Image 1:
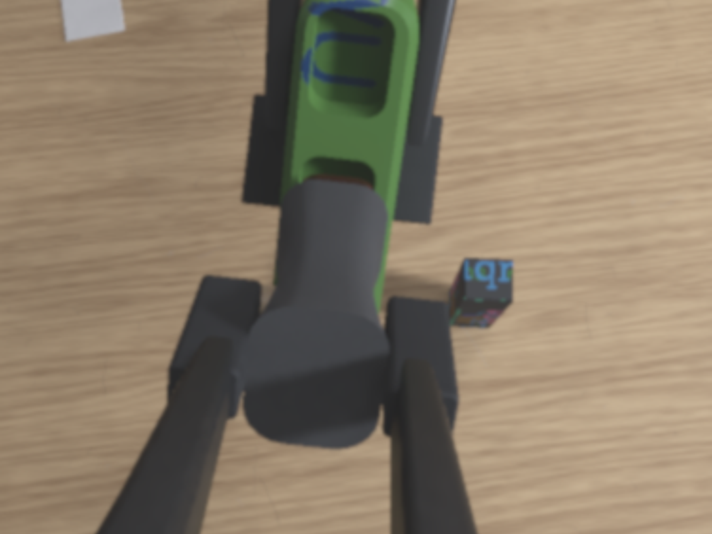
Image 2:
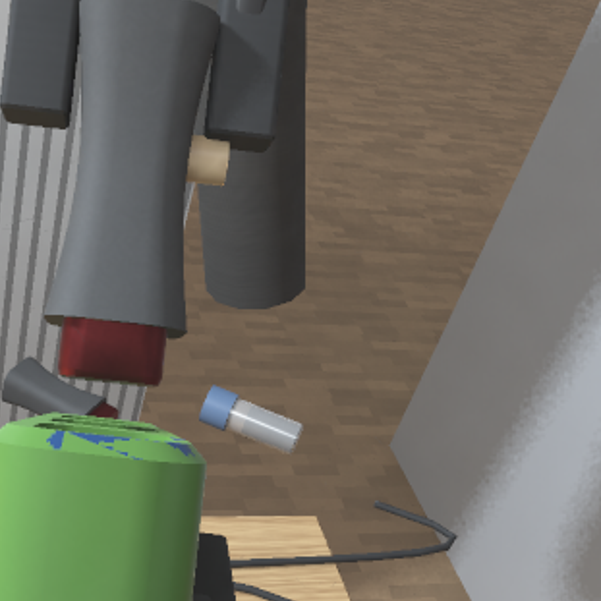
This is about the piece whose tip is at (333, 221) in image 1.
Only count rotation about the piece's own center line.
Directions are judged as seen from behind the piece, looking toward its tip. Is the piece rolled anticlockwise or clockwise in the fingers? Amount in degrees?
0.0°
